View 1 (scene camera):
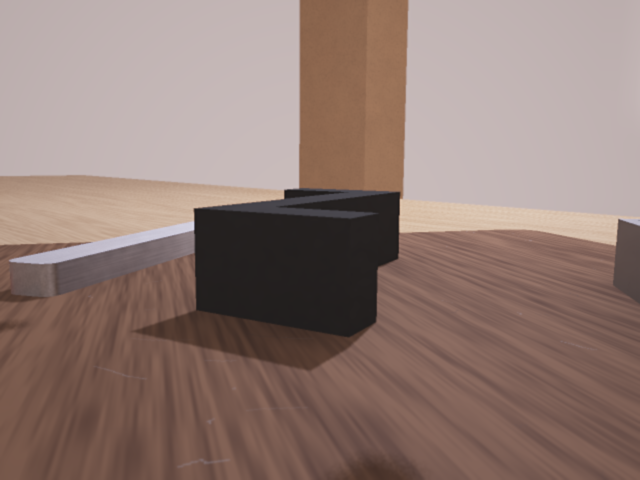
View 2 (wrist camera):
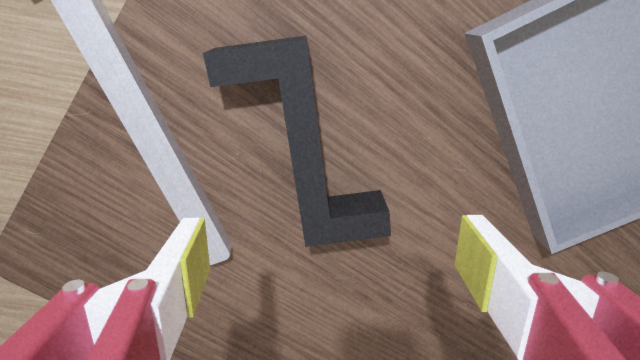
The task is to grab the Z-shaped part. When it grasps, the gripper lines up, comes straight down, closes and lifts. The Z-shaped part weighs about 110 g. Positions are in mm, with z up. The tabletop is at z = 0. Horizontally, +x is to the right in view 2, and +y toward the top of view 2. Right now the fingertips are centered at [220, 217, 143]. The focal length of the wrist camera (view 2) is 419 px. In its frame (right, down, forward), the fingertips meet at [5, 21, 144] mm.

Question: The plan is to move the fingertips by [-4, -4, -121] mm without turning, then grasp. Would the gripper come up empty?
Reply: No

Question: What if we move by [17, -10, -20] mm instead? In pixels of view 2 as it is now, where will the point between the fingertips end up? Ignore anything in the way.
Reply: [372, 236]

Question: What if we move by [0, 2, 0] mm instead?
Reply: [334, 236]
